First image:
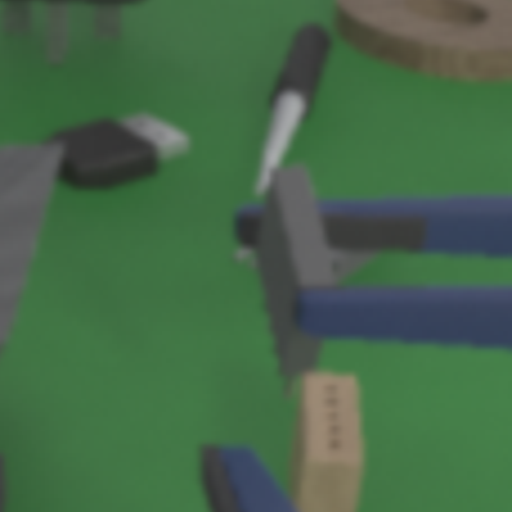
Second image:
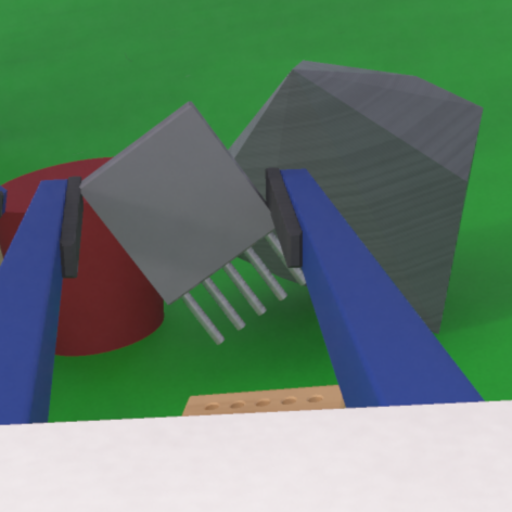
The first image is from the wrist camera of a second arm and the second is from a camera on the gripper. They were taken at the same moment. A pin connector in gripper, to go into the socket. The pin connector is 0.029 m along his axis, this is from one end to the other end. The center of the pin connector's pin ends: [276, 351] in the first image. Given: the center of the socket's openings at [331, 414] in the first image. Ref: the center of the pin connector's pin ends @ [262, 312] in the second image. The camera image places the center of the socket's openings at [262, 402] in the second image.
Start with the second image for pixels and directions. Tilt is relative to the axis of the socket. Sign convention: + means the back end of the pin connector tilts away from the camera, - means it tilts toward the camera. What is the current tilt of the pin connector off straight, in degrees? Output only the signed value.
+5
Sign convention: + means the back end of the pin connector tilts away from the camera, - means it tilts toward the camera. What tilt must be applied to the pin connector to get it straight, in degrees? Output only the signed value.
-5
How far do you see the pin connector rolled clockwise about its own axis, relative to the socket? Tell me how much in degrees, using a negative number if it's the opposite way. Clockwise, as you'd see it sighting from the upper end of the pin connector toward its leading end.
-14
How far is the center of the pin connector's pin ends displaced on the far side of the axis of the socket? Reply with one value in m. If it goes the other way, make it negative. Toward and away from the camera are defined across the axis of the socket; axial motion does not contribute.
0.008
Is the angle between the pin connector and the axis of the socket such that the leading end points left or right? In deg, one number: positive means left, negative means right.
-26
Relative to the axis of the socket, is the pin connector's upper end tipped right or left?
left
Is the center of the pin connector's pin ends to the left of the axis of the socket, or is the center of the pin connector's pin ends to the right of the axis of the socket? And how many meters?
right, 0.002 m
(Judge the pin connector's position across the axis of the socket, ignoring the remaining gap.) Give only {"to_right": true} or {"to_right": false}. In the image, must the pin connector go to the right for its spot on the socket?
{"to_right": false}
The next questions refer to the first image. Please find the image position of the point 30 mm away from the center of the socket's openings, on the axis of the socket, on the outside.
[359, 221]
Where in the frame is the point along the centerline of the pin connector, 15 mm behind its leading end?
[290, 289]
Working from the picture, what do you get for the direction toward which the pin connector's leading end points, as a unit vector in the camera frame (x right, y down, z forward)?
[-0.02, 0.41, 0.91]
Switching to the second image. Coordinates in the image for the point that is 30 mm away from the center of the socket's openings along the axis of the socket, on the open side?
[224, 188]
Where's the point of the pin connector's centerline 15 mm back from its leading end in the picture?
[196, 226]
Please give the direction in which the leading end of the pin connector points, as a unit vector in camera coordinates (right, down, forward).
[0.60, 0.77, 0.20]
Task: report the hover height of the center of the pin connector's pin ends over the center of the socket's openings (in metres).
0.009 m
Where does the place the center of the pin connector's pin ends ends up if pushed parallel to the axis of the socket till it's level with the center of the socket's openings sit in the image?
[273, 373]
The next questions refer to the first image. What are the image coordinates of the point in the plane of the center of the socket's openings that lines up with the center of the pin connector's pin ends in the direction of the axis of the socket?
[269, 408]
